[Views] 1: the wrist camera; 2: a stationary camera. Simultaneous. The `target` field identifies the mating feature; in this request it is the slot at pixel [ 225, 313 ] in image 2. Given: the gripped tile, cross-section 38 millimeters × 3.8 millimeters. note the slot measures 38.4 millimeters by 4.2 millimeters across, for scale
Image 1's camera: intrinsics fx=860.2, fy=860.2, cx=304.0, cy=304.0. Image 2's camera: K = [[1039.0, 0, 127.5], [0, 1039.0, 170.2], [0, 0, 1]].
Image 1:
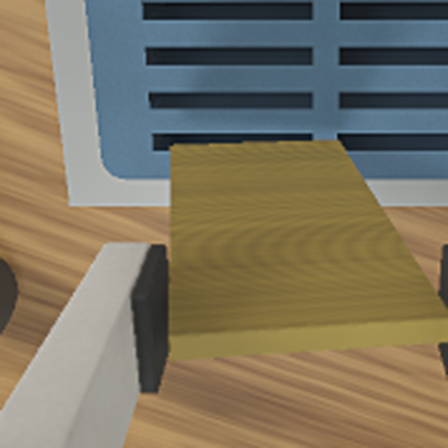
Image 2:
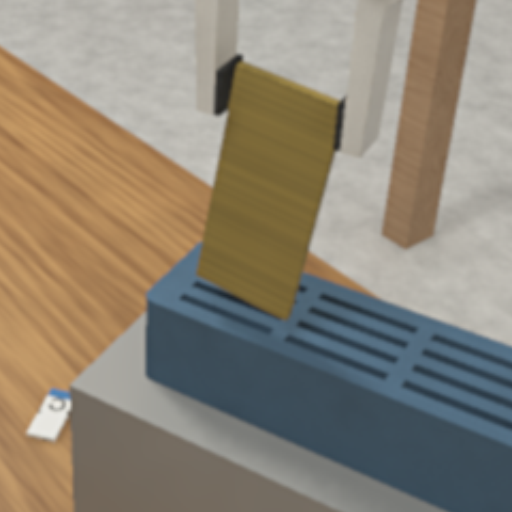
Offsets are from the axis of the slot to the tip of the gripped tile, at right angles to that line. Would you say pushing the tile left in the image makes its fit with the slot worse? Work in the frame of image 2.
No
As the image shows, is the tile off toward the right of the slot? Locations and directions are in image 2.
Yes
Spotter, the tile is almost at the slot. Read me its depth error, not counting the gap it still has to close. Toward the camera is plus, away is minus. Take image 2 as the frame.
+1.8 mm
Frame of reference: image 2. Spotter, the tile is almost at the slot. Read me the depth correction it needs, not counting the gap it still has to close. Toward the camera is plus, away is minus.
-1.8 mm
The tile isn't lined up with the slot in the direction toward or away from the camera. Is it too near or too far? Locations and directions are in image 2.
Too near
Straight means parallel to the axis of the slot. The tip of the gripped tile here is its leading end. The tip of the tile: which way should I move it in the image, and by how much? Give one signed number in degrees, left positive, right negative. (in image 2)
-6.7°
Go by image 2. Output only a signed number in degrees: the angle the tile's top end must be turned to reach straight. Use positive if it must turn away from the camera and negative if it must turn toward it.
4.3
